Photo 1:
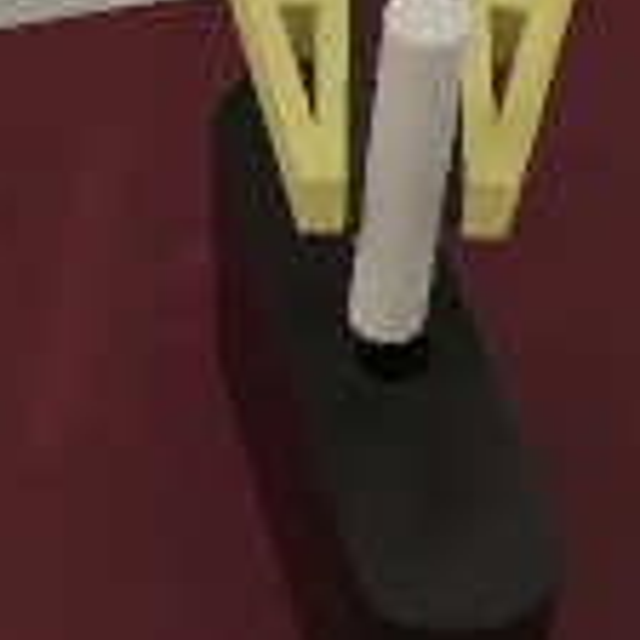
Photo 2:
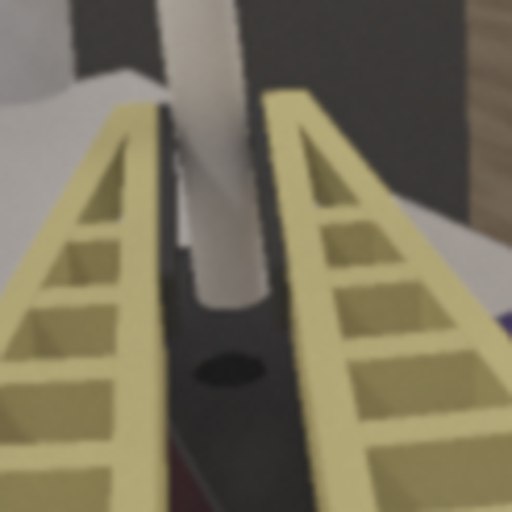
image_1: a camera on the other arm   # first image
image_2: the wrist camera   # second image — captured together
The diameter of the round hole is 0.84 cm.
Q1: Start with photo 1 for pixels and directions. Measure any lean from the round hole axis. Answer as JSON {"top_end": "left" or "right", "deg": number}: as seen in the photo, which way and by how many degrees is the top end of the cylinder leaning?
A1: {"top_end": "right", "deg": 3}
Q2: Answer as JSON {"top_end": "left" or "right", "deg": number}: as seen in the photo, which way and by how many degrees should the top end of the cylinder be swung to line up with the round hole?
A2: {"top_end": "left", "deg": 3}
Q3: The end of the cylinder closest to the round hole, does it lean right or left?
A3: It leans left.
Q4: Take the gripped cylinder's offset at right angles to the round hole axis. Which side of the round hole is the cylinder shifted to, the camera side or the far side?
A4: The camera side, 2 mm.
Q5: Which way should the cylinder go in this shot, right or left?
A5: It should go right.
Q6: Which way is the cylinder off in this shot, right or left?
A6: It's off to the left.
